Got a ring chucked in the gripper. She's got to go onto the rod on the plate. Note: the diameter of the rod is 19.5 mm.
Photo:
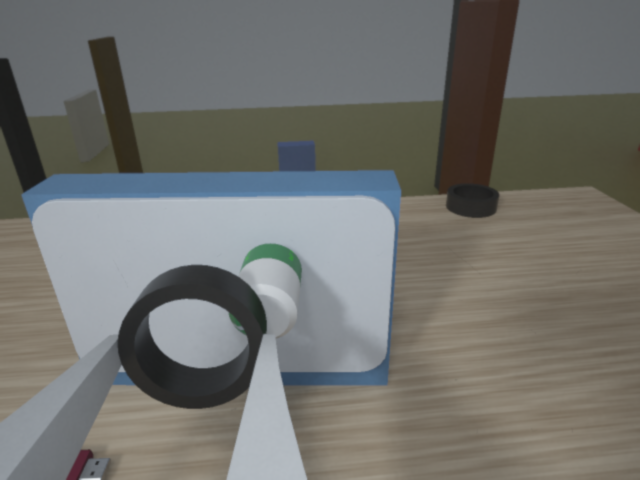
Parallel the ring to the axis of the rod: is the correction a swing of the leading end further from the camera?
No

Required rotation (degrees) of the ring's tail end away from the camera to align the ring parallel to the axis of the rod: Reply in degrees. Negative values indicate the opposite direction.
10

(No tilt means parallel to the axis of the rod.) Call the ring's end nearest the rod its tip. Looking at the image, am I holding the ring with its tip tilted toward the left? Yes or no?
Yes

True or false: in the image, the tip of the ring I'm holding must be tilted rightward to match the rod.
True

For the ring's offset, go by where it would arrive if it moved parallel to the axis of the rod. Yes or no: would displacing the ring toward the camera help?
Yes

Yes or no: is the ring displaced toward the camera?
No
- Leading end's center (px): (201, 324)
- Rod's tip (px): (261, 317)
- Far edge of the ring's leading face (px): (186, 377)
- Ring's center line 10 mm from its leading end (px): (194, 344)
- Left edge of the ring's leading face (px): (135, 307)
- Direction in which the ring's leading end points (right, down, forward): [-0.07, -0.33, 0.94]
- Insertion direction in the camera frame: [0.02, -0.47, 0.88]
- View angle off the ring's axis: 31°
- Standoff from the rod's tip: 3.2 mm
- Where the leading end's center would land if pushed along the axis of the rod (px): (204, 317)
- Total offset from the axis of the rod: 16.1 mm
